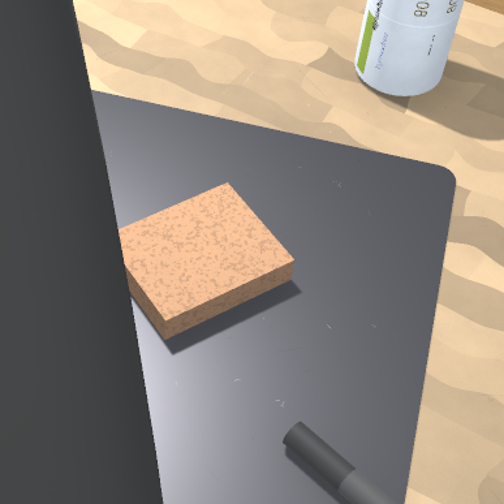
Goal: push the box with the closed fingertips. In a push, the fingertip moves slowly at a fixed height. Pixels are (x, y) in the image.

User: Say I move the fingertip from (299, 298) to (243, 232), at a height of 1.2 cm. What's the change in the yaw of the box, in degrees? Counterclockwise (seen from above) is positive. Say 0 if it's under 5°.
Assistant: 31
